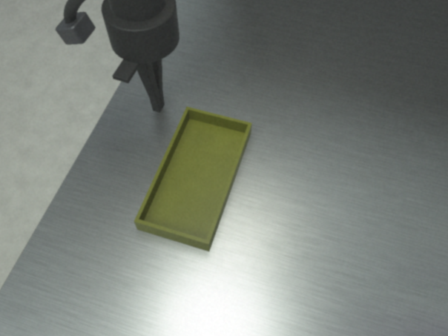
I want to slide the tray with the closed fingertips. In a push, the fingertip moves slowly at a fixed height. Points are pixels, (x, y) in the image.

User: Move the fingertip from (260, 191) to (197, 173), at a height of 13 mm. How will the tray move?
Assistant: It slides along with almost no turn.
